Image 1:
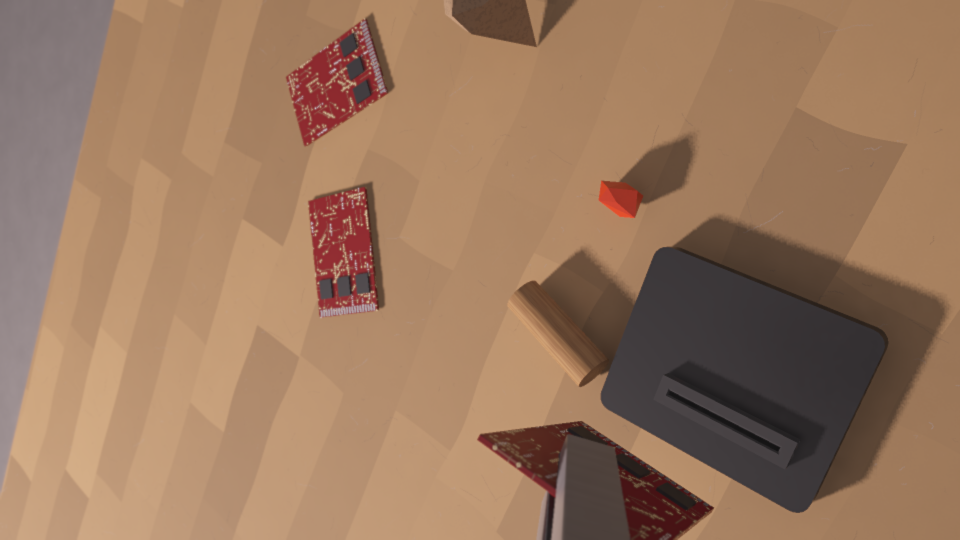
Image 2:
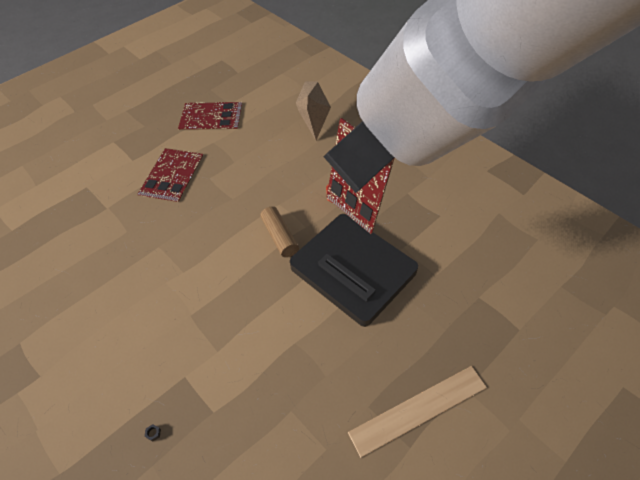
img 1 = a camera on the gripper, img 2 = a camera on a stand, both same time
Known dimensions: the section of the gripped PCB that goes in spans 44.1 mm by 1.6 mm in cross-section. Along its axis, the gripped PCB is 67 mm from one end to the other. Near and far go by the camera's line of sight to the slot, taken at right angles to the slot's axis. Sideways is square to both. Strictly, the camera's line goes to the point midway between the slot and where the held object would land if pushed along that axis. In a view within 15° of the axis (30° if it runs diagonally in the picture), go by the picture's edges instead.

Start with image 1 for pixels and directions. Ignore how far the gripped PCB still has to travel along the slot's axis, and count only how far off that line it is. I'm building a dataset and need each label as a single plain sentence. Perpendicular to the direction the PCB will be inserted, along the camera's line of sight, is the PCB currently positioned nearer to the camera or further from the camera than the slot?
It is positioned nearer to the camera.
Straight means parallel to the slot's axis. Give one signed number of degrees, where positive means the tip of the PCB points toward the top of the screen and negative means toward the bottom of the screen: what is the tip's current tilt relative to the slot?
-3
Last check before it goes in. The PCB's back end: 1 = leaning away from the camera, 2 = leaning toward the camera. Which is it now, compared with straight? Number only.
2
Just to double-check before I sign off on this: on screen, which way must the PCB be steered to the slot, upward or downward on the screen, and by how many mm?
Downward, 1.0 mm
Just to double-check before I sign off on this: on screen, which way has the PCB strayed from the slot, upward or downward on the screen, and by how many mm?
Upward, 1.0 mm
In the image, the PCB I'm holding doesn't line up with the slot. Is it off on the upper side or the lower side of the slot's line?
upper
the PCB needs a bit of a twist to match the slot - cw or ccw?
ccw
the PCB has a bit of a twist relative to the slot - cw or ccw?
cw
